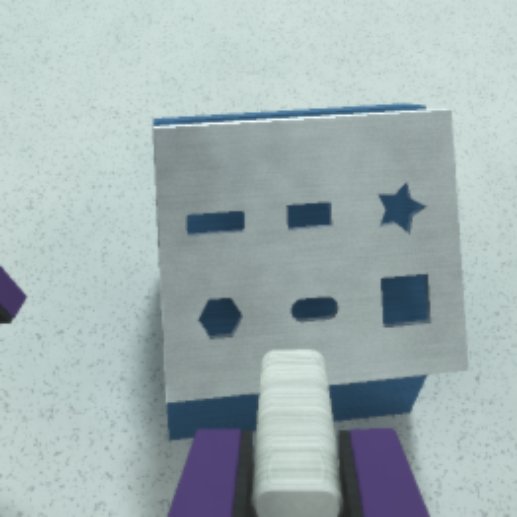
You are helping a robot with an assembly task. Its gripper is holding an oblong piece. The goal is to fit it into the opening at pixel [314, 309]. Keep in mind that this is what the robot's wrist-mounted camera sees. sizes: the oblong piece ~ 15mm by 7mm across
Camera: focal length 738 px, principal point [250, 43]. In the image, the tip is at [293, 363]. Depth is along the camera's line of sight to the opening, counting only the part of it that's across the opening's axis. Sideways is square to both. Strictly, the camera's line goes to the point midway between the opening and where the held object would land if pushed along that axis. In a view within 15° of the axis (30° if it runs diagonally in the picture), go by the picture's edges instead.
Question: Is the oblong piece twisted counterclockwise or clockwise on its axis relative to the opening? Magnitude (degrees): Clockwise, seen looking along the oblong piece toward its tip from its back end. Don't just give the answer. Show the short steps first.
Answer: Across its tip, its midline runs from [265, 363] to [321, 363]
Matched to the opening, that would run from [265, 364] to [321, 362]
So it's rolled about 2° clockwise
So: 2° clockwise

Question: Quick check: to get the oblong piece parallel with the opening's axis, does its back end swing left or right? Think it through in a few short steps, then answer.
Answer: Tip at [293, 363]
50 mm back along its center line: [296, 489]
If it were straight, that would be at [347, 476]
The difference has a component of 50.4 px left
At about 6.11 px/mm, that's 50.4 / 6.11 = 8.2 mm
Its back end leans asin(8.2 / 50) = 9° that way, so its tip points right
So: Right

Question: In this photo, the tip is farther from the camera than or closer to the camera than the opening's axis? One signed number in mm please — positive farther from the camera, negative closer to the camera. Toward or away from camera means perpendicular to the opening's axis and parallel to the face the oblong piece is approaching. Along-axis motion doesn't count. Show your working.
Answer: Tip at [293, 363], opening at [314, 309]
Gap along the axis ≈ 59.4 mm
Pushed straight in, it lands at [259, 291]
Its miss has a component of 45.0 px closer to the camera
Scale that way ≈ 3.15 px/mm
Offset = 45.0 / 3.15 = 14.3 mm
So: -14.3

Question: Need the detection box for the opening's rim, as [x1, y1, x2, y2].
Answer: [291, 296, 338, 322]

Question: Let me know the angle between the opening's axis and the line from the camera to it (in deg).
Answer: 21
